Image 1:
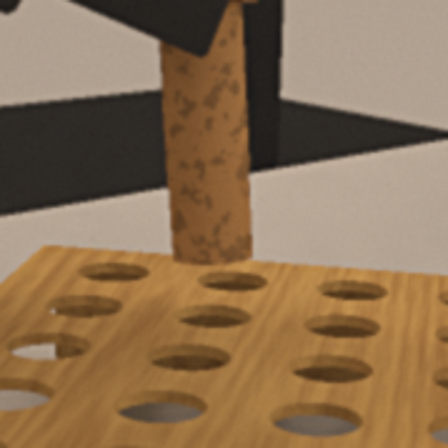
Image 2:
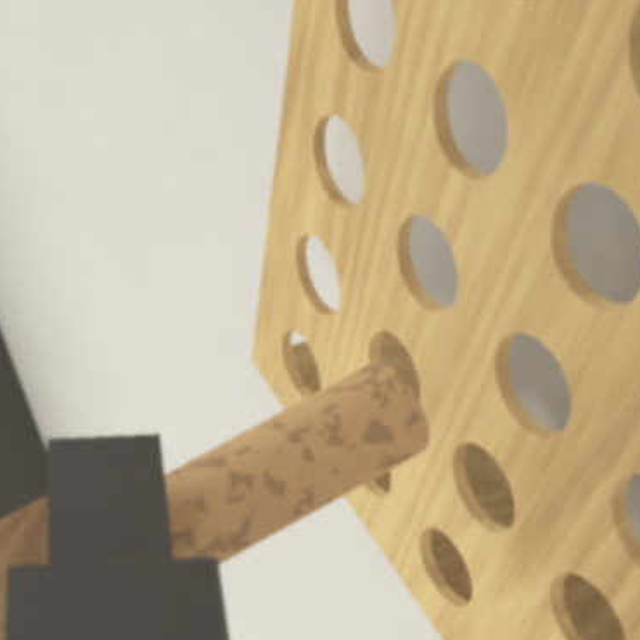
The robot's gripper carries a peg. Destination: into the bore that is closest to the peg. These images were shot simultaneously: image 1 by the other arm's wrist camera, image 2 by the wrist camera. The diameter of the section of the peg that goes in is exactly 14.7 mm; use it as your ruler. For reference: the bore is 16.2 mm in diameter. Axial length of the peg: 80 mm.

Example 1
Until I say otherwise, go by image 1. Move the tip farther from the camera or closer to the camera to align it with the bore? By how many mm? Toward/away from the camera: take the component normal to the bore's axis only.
Farther, 1.5 mm
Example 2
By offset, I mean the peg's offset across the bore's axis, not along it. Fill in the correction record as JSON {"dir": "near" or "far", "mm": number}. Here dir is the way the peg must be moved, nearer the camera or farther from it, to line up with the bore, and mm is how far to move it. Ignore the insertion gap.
{"dir": "far", "mm": 1.5}
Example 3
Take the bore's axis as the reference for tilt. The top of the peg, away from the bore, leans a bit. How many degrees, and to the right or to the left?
4° to the left
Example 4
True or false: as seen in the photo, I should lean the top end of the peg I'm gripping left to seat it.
False
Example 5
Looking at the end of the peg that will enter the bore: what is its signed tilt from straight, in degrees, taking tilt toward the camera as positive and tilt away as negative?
6°
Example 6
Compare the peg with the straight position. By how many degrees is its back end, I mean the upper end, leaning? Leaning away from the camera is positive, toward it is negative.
+6°
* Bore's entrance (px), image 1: (189, 357)
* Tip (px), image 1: (213, 258)
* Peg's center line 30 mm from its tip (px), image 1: (203, 89)
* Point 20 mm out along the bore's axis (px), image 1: (190, 253)
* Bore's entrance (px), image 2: (530, 385)
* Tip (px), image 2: (396, 407)
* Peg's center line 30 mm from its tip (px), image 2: (216, 505)
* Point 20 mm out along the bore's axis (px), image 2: (409, 433)
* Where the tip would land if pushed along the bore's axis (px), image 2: (514, 361)
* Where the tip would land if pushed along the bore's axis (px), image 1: (210, 360)
